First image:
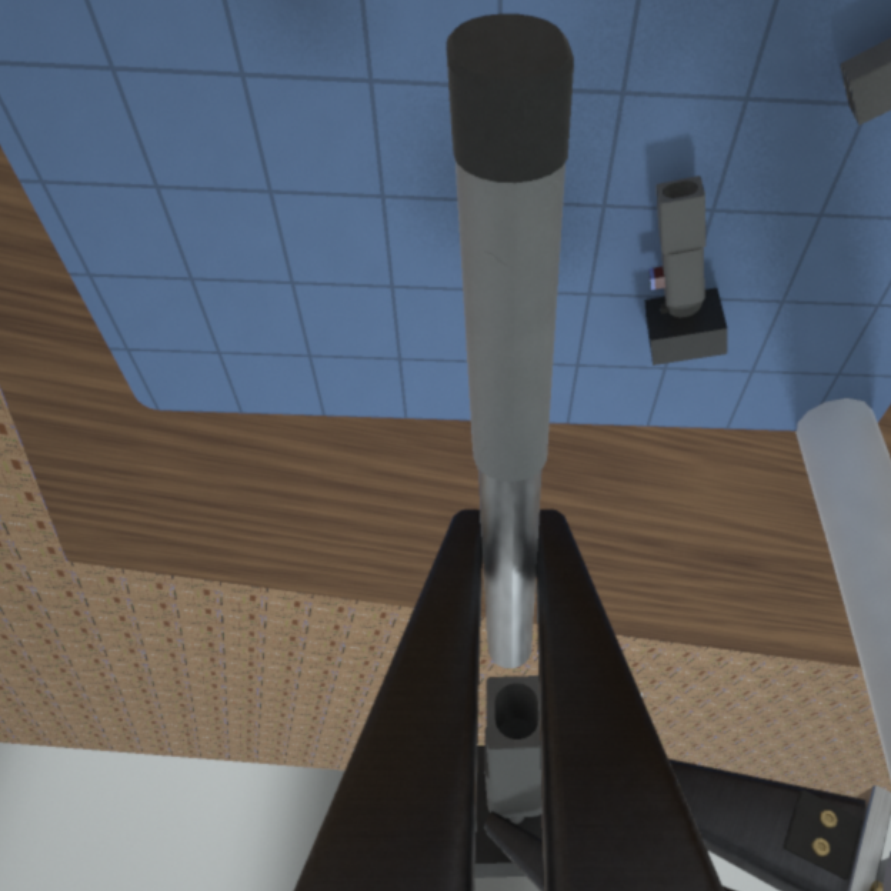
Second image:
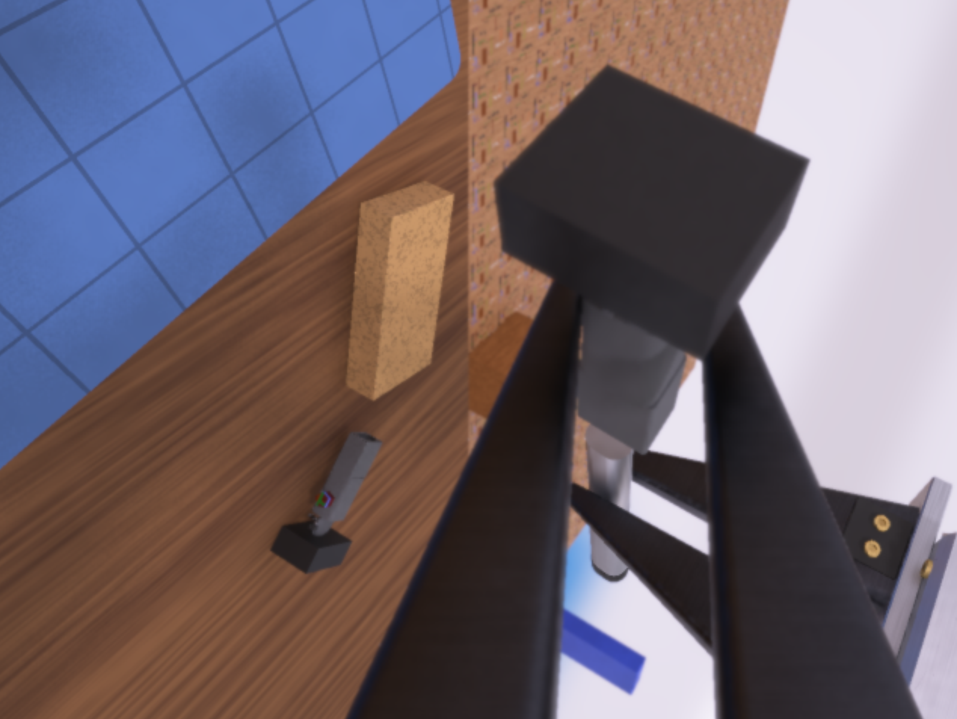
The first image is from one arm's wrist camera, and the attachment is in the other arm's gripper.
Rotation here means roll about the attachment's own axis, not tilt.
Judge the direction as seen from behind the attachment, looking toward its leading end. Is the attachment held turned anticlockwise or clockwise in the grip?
clockwise
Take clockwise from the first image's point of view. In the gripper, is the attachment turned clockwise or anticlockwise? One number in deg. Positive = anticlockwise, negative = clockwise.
30.2
